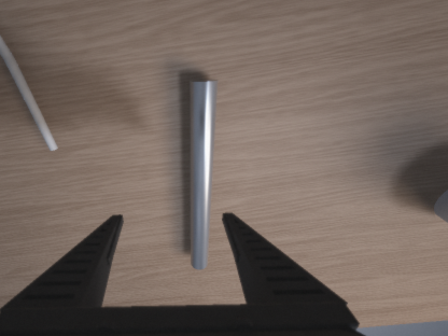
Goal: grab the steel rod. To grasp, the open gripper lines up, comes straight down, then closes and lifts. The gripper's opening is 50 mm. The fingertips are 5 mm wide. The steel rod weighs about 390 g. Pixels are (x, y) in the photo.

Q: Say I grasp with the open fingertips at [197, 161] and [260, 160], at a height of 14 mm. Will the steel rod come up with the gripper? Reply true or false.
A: false
